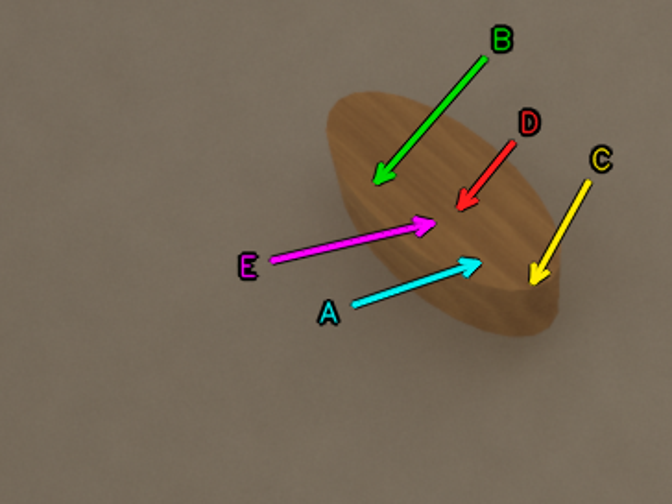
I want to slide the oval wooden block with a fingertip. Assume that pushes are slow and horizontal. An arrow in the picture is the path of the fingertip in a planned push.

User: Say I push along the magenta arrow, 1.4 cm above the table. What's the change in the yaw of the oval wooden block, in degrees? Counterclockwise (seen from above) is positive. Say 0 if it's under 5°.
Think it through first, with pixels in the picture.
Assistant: The push goes from (272, 260) to (431, 223).
In the picture, it goes mostly right.
The center of mass is at (443, 212). Projected to the push's height, it's at (443, 218).
The push's line passes through the center of mass.
Pushing right, through the center of mass, slides it with almost no turn.
Answer: 0
